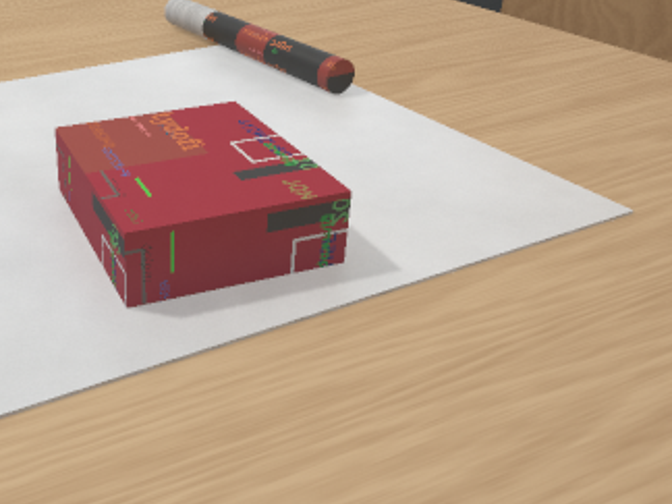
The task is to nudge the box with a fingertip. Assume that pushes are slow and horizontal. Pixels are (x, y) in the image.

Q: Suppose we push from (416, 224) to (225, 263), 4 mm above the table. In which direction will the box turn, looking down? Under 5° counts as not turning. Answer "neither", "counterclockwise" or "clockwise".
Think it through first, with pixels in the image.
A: In the image, it goes mostly left.
The center of mass is at (188, 190). Projected to the push's height, it's at (188, 210).
The push's line passes below the center of mass.
Pushing left, below the center of mass, turns it clockwise.
Answer: clockwise
